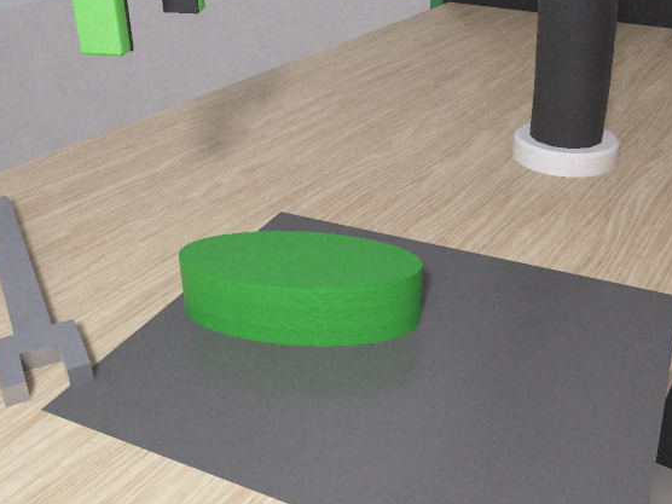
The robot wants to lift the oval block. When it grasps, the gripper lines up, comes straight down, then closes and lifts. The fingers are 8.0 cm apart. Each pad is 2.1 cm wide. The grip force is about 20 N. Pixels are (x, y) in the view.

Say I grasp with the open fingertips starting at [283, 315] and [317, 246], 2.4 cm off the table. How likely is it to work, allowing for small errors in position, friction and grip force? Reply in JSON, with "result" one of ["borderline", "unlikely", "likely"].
{"result": "likely"}
